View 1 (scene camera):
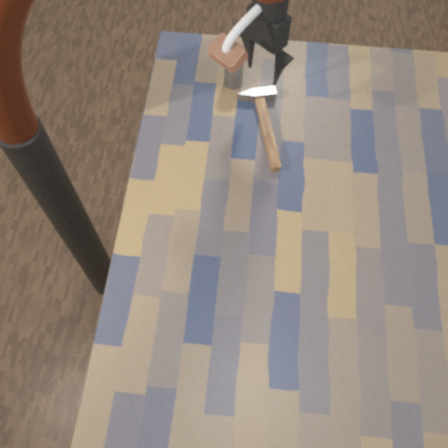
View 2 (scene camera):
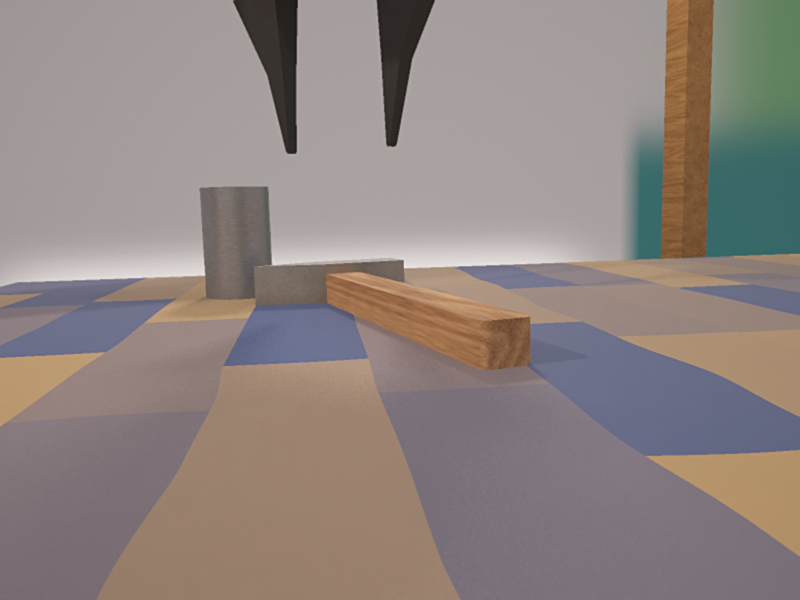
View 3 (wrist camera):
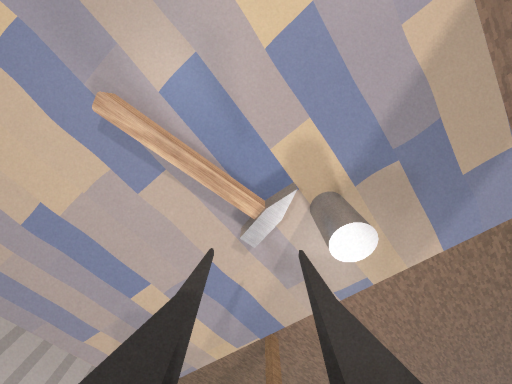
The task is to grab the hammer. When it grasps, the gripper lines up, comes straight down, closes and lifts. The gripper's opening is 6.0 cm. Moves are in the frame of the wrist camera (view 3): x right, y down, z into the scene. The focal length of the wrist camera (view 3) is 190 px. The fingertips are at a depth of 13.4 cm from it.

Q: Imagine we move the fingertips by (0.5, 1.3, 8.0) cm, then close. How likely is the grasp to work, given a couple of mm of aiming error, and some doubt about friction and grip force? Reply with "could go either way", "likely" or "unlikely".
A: unlikely
